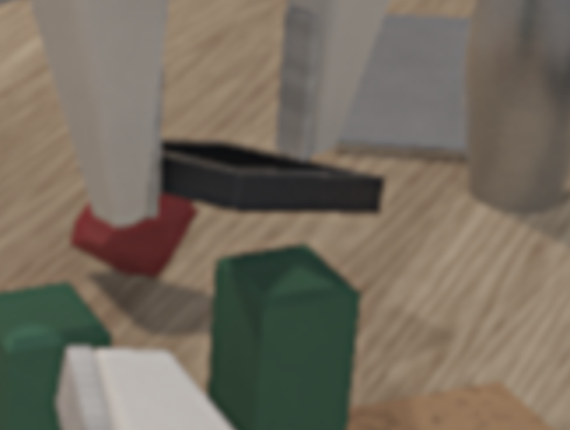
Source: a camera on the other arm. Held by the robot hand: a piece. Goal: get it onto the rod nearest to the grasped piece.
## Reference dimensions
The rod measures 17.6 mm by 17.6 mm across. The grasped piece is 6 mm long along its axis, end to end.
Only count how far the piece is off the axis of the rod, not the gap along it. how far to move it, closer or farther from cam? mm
farther, 4.9 mm

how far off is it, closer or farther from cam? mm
closer, 4.9 mm

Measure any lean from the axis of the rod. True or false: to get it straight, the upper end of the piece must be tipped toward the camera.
True

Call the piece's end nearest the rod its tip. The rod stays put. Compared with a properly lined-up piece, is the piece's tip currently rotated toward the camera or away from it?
The tip is rotated 20.0° toward the camera.

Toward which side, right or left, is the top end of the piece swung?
right

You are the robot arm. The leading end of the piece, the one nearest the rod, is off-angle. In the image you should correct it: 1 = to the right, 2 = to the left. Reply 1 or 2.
1

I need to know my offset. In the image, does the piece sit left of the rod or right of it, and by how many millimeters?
Left of it, 10.6 mm

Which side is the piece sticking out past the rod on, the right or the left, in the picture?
left

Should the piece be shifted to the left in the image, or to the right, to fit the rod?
It should be shifted to the right.
